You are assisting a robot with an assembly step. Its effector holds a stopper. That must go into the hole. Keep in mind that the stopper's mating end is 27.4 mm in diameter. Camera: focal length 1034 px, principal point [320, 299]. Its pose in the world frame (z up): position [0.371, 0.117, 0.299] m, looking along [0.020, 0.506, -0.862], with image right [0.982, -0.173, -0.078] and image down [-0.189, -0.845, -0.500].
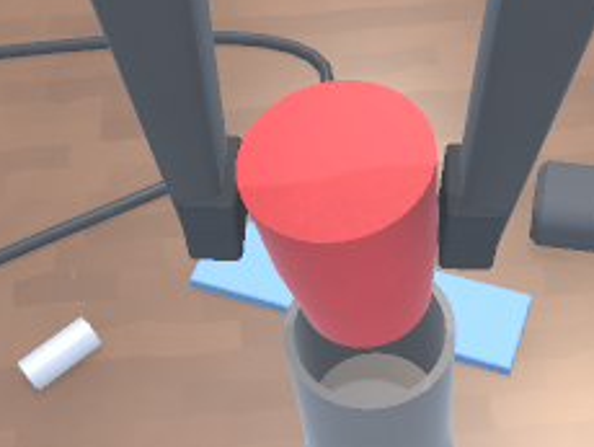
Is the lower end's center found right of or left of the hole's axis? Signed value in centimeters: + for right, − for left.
0.00
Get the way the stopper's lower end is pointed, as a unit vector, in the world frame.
[0.08, -0.02, -1.00]
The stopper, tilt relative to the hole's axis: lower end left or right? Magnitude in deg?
Right, 5°
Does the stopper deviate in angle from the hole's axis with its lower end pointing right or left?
Right
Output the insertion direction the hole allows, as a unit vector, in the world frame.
[0.00, 0.00, -1.00]
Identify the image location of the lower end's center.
[366, 289]
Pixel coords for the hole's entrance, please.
[369, 329]
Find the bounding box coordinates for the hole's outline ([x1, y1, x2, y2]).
[293, 265, 446, 399]
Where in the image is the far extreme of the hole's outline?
[364, 265]
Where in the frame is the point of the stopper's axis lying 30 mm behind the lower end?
[341, 187]
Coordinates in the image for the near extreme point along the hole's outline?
[374, 399]
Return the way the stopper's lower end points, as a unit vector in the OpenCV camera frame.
[0.16, 0.50, 0.85]
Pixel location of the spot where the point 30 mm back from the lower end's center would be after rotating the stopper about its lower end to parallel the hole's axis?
[358, 186]
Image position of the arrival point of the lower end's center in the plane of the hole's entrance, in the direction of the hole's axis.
[369, 328]
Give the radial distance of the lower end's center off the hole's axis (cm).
0.02 cm
